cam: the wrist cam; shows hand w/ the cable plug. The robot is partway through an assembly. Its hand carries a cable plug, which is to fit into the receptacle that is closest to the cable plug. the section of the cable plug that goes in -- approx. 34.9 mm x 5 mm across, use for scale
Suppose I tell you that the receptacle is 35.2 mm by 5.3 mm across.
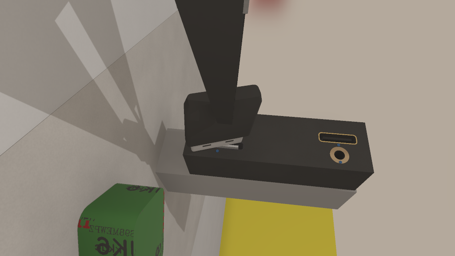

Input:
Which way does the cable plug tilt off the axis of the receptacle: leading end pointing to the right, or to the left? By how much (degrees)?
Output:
8° left
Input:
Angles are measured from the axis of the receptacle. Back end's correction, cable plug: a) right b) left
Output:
b
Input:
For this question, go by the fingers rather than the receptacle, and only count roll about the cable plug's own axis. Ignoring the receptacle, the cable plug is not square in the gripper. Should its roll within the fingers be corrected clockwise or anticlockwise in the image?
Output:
Clockwise
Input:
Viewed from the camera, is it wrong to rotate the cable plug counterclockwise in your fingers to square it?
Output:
Yes
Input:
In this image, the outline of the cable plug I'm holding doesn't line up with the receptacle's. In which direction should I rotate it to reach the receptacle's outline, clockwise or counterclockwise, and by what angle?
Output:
Clockwise, 22°.
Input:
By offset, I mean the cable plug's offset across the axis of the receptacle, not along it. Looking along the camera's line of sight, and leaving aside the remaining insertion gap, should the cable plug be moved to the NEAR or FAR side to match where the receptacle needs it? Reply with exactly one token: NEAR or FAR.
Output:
FAR
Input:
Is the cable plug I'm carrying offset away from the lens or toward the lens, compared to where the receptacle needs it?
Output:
It's offset toward the lens.
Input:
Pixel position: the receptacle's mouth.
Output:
(218, 144)
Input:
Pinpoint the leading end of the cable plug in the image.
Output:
(216, 143)
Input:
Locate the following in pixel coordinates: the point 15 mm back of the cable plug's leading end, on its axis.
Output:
(218, 132)
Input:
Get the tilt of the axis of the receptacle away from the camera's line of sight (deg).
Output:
29
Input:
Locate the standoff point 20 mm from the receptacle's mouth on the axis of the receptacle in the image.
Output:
(216, 129)
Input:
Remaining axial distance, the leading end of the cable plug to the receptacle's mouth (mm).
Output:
6.6 mm
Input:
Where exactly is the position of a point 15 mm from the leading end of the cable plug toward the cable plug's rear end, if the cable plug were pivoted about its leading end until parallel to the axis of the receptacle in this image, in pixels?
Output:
(215, 132)
